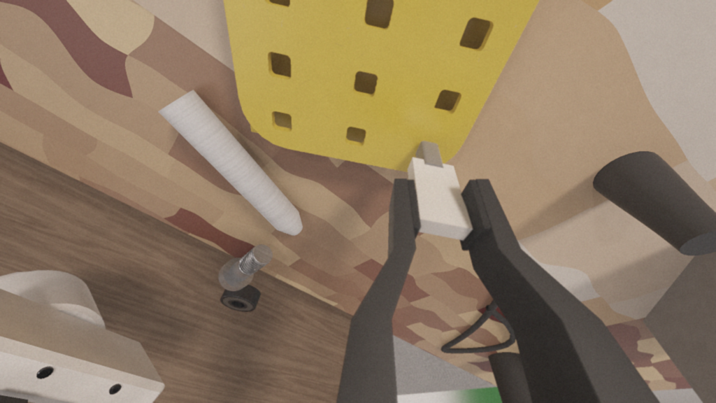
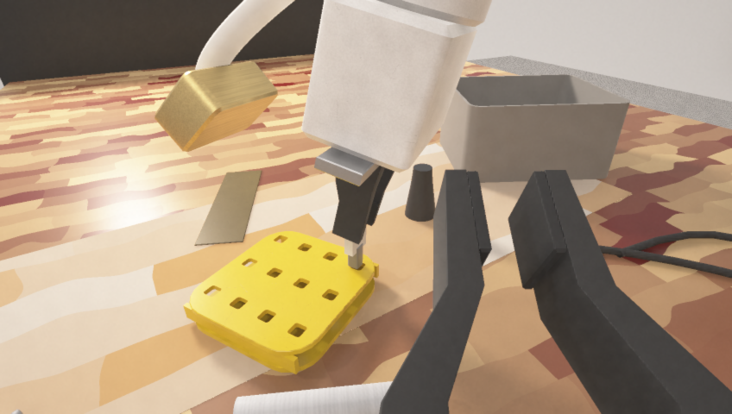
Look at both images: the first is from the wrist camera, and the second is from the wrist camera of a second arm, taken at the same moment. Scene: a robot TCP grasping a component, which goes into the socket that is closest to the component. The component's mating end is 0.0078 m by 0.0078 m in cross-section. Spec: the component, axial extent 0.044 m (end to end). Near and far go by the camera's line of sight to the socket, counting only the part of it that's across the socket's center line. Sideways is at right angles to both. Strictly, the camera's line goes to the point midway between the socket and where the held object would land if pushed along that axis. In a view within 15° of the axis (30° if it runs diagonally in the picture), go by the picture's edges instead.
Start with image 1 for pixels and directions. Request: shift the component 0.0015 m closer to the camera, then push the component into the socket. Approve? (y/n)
No. That move goes the wrong way. Shift the component 0.0015 m farther from the camera. Then push it straight in.
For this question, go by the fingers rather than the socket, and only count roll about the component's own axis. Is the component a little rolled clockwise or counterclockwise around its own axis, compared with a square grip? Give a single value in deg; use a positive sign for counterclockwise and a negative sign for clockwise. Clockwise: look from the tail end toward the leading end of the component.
-11
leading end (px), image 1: (426, 149)
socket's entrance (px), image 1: (426, 151)
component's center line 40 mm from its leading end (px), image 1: (440, 219)
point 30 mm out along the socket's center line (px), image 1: (437, 196)
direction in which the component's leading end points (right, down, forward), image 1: [0.09, -0.70, 0.71]
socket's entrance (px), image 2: (357, 265)
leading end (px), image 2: (355, 264)
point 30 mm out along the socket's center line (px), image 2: (356, 227)
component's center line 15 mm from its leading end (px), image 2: (355, 245)
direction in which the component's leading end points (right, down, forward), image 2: [-0.02, 0.86, 0.51]
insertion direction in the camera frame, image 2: [0.01, 0.87, 0.50]
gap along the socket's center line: 0.0010 m
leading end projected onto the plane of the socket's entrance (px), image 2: (355, 265)
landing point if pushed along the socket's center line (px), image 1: (426, 148)
